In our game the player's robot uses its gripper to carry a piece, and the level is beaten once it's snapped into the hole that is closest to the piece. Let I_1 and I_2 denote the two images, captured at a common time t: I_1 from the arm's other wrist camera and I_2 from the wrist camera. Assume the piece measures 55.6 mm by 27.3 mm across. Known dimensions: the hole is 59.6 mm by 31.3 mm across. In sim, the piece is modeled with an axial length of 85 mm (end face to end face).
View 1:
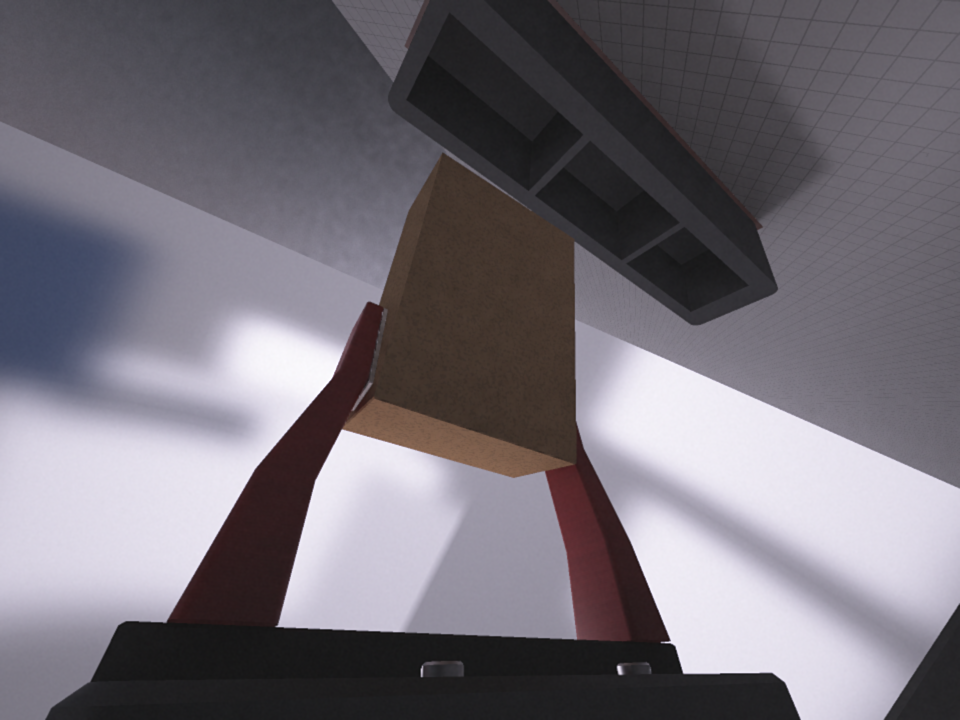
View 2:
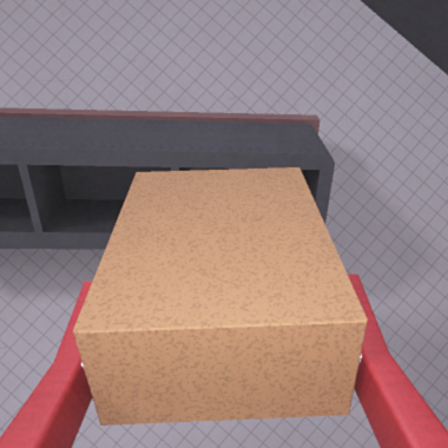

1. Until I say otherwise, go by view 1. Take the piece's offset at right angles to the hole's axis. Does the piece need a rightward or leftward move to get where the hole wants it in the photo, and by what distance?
Leftward, 4 mm
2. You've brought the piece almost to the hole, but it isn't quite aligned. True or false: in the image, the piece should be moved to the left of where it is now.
True
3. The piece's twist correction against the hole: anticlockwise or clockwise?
The twist correction is clockwise.
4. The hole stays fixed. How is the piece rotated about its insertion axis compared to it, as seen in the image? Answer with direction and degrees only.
counterclockwise 3 degrees
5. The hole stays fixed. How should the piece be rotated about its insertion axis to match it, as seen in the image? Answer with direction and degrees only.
clockwise 3 degrees
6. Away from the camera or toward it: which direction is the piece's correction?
Toward the camera.
